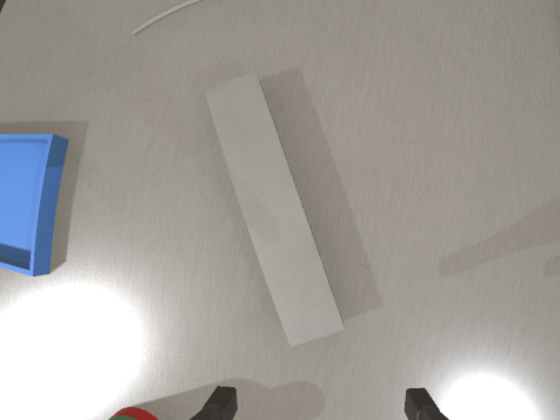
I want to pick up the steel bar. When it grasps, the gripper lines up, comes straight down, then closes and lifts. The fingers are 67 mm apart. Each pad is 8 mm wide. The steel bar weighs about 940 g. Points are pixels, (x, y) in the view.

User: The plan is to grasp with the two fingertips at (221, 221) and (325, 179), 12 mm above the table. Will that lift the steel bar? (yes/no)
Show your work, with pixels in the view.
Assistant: Way in: clear.
The fingers overlap it by 10 mm from their tips.
Width at the pads: 33 mm
Once gripped, the pads press on it head-on.
Weight: about 940 g
Center of mass: (272, 205), 3 mm horizontally from the middle of where it's gripped
The pads can hold that.
Answer: yes
